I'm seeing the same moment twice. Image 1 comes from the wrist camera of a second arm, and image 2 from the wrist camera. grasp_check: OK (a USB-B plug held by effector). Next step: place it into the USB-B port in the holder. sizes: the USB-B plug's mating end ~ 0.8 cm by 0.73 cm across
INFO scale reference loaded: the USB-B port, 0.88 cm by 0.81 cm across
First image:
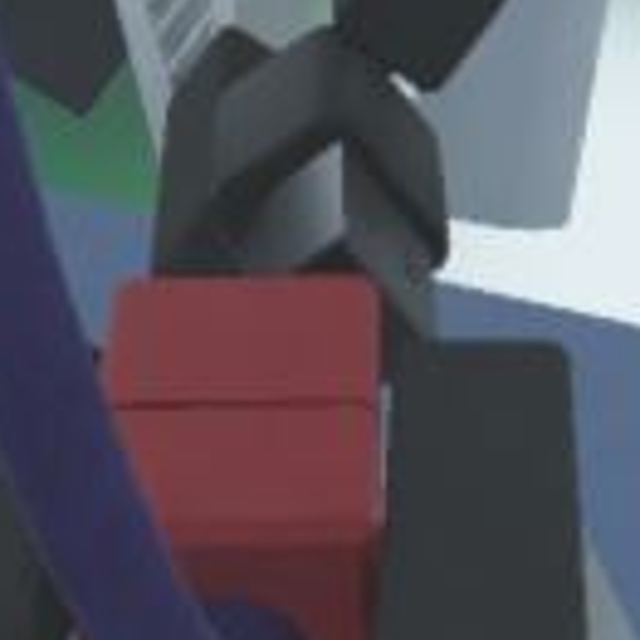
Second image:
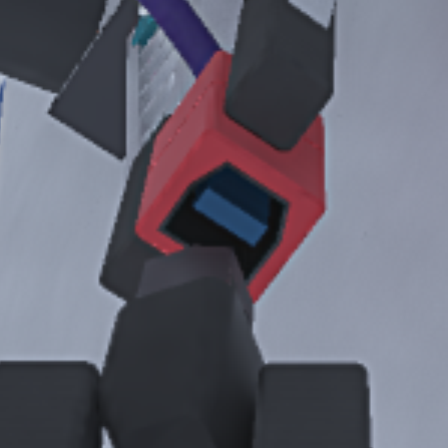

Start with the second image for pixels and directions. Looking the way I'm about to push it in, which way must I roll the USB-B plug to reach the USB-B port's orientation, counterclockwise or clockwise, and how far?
Counterclockwise, 36°.

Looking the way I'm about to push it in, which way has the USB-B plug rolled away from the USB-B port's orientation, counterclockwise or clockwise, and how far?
Clockwise, 36°.

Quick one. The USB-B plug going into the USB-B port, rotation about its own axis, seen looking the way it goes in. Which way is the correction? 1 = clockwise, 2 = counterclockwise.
2

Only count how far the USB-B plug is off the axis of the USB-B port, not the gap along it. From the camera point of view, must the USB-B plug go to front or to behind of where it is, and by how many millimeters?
To front, 3.4 mm

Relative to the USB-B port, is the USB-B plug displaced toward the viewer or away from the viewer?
Away from the viewer

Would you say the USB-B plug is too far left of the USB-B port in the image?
Yes

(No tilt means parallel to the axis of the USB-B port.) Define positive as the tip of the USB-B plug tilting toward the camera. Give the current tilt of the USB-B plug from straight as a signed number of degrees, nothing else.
-2

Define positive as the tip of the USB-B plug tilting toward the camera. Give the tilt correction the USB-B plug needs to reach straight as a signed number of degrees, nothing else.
2
